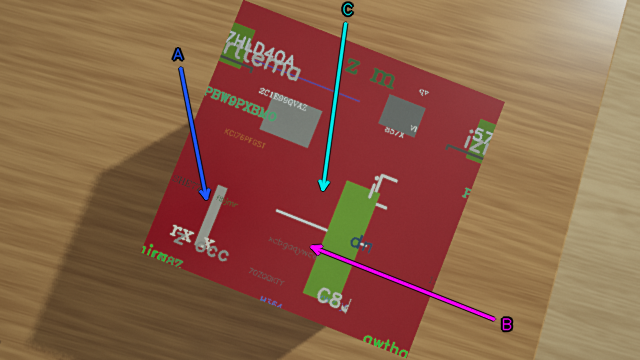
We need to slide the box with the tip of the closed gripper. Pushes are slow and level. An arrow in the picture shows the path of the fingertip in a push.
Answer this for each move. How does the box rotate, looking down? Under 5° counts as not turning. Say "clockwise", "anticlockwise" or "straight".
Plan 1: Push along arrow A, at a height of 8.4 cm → anticlockwise
